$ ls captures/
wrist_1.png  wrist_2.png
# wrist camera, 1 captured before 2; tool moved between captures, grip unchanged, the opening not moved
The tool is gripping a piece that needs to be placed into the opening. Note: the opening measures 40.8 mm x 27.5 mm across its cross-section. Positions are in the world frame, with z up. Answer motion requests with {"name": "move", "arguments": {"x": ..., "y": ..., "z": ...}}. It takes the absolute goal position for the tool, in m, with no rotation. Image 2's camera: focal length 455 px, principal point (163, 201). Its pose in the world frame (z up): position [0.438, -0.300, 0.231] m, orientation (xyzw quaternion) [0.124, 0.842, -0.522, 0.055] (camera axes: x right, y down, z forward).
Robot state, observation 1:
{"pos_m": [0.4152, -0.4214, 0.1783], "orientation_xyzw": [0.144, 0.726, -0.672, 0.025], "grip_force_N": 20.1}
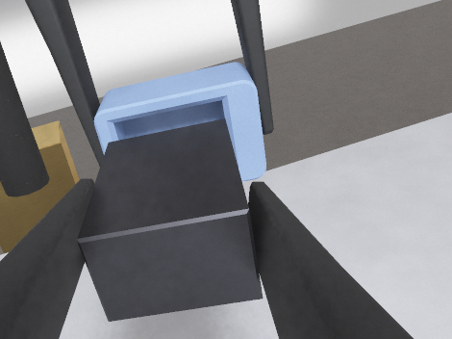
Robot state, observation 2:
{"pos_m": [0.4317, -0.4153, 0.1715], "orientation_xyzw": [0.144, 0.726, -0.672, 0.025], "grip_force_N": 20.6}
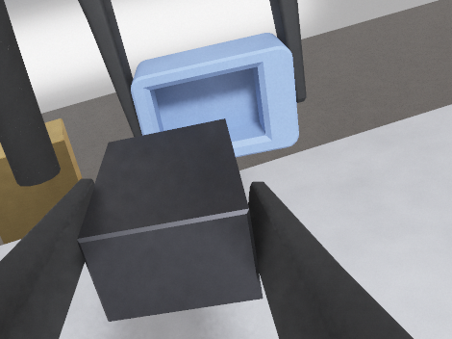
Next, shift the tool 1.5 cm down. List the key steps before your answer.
Now at [0.4317, -0.4153, 0.1715]
Move by [0.0000, 0.0000, -0.0150]
x: 0.4317 + 0.0000 = 0.4317
y: -0.4153 + 0.0000 = -0.4153
z: 0.1715 - 0.0150 = 0.1565
Final answer: {"name": "move", "arguments": {"x": 0.4317, "y": -0.4153, "z": 0.1565}}
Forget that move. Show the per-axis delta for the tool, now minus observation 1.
[0.0165, 0.0061, -0.0068]
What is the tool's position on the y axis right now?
-0.4153 m
